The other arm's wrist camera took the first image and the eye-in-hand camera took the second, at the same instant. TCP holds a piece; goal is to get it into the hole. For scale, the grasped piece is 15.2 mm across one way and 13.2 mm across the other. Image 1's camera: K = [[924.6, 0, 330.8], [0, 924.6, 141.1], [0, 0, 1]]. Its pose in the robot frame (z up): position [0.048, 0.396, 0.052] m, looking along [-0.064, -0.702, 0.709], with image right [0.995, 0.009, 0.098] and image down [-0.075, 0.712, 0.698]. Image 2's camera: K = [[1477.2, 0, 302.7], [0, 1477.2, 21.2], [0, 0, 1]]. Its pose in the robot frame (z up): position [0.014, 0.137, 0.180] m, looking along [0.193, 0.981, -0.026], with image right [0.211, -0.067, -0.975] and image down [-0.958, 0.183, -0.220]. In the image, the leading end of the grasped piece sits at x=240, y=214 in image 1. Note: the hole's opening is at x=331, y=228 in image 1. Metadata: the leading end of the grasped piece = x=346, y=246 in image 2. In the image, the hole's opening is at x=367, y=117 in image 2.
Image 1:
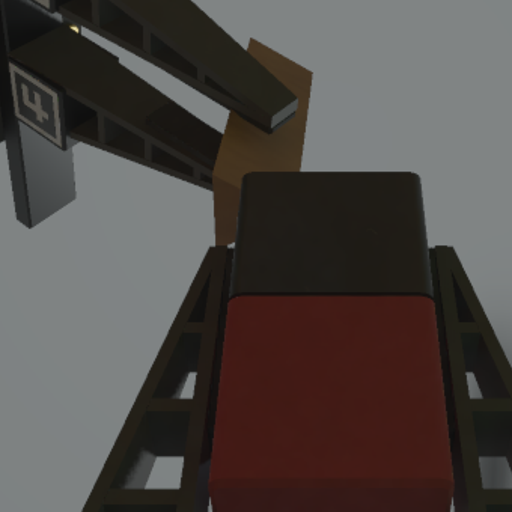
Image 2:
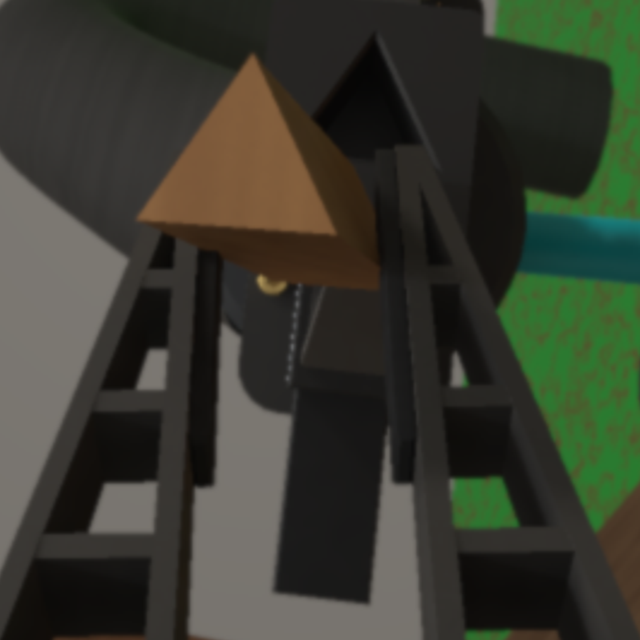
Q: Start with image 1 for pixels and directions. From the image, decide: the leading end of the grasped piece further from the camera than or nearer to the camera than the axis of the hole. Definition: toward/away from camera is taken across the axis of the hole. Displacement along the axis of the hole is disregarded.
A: further

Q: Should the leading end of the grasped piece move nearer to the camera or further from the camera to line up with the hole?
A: nearer

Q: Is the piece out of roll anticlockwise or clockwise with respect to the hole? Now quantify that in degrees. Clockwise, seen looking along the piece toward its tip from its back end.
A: 1° anticlockwise

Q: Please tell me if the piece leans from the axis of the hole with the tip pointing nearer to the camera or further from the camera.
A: nearer

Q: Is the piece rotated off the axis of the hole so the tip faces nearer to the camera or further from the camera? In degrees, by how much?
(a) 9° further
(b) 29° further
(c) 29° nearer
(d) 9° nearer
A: d

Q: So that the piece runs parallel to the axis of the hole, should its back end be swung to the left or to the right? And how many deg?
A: 3° left

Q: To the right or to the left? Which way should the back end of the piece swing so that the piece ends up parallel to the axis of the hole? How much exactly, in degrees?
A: 3° left

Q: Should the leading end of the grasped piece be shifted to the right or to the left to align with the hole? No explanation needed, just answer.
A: right

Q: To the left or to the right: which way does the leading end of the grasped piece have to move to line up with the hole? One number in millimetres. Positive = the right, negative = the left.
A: 15

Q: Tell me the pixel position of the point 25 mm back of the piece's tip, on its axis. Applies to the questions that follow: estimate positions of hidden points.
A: x=257, y=136

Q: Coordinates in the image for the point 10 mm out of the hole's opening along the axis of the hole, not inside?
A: x=331, y=186

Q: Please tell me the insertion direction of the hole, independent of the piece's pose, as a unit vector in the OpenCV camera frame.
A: [0.00, 0.65, -0.76]

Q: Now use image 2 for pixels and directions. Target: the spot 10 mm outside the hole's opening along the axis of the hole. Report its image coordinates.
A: x=369, y=104

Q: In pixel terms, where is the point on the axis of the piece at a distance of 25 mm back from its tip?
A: x=306, y=216

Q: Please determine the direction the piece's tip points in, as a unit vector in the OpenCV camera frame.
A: [0.18, 0.26, 0.95]

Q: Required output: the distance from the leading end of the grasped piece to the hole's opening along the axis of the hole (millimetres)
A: 4

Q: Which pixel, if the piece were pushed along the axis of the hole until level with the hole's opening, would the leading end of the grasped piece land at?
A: x=346, y=248

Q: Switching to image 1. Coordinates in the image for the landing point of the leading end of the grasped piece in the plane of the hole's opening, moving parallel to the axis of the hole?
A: x=238, y=232

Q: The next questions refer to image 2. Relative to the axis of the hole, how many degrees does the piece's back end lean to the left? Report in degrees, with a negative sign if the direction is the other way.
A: 9
